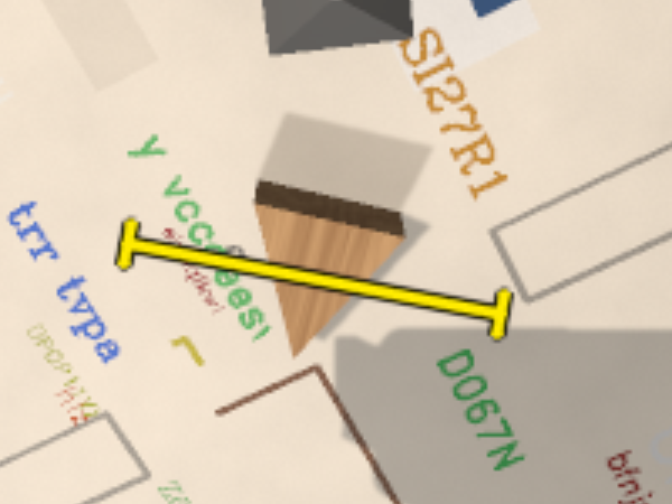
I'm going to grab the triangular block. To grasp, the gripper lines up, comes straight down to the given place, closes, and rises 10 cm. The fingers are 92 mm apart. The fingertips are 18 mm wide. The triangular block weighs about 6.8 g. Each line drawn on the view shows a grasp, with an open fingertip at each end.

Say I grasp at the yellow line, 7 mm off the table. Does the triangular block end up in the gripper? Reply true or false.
true
